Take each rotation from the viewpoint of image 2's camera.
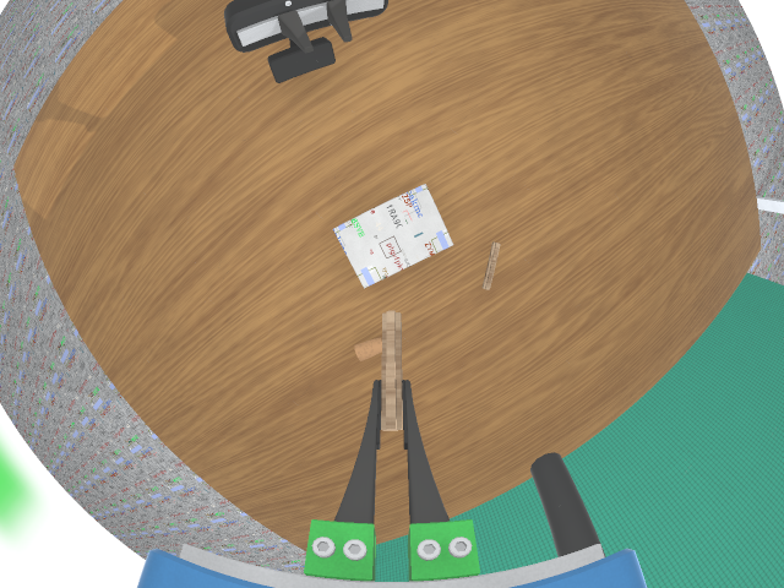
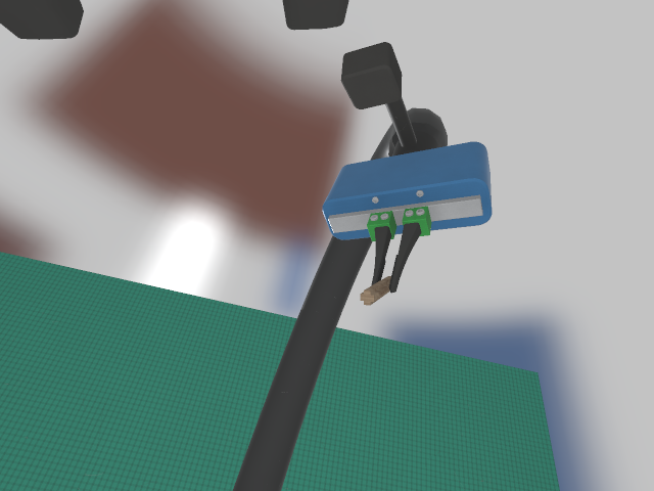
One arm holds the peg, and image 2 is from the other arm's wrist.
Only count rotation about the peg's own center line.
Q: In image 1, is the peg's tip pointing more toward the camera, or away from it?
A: away
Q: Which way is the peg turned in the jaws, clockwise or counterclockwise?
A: clockwise
